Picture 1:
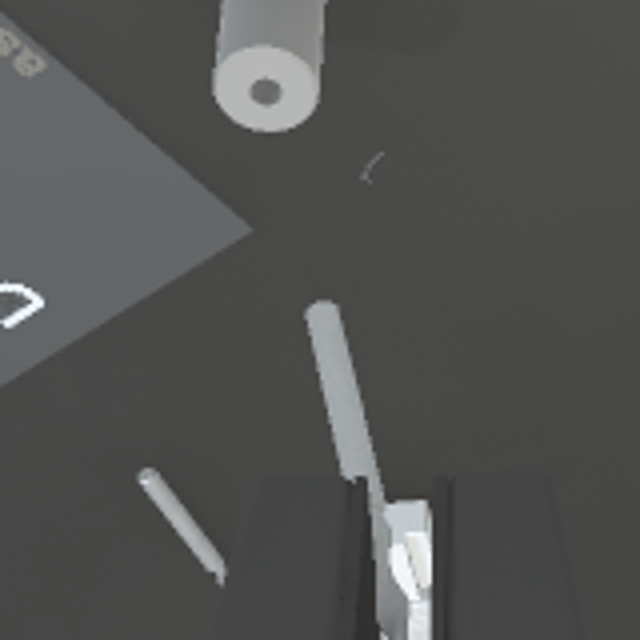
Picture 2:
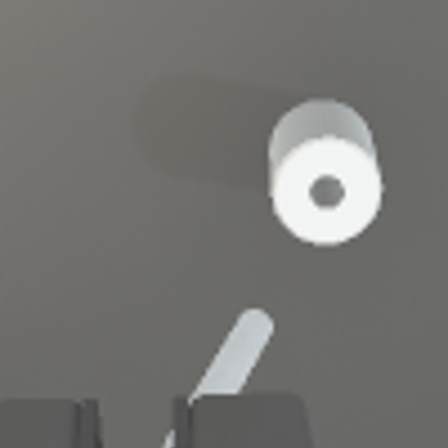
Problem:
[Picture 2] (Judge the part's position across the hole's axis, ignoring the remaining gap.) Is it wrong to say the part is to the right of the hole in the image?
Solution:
Yes
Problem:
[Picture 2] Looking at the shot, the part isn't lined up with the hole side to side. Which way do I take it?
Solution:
Right
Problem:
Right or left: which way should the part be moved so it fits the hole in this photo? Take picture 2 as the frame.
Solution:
right
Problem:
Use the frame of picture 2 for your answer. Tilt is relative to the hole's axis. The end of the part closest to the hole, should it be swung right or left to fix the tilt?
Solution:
It should be swung left.
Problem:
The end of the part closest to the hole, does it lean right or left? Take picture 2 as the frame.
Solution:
It leans right.
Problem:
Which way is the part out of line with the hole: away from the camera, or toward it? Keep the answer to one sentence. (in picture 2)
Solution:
It is out of line away from the camera.
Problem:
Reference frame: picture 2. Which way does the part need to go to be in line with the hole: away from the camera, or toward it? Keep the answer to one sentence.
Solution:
It needs to go toward the camera.
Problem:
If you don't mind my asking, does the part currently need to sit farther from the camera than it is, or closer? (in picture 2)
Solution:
closer
